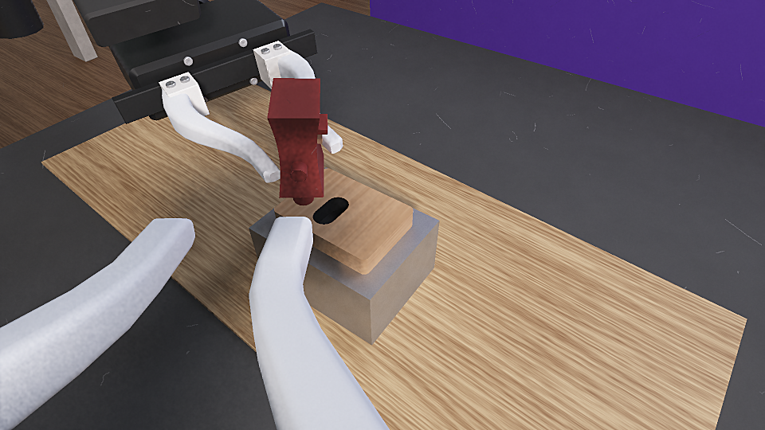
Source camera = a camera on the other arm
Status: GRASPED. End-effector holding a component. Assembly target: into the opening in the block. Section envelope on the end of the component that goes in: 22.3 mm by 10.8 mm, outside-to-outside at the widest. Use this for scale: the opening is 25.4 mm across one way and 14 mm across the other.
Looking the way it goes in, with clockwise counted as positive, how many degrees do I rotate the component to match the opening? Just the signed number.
+40.2

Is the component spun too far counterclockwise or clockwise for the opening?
Counterclockwise

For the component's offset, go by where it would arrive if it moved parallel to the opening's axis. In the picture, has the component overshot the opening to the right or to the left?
It has overshot to the left.

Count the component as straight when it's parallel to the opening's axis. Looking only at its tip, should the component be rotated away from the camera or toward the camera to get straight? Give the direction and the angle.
Toward the camera, 2.9°

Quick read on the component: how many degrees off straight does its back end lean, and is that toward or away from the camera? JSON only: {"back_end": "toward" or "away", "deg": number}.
{"back_end": "toward", "deg": 2.9}

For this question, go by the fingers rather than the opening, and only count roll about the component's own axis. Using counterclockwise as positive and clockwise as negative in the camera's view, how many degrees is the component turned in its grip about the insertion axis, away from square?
-30.7°

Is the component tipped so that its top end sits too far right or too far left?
right

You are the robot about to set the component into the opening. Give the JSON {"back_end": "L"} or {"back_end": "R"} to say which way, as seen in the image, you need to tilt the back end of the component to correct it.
{"back_end": "L"}

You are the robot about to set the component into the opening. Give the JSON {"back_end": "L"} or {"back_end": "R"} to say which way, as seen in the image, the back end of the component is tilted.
{"back_end": "R"}

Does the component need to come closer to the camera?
No.
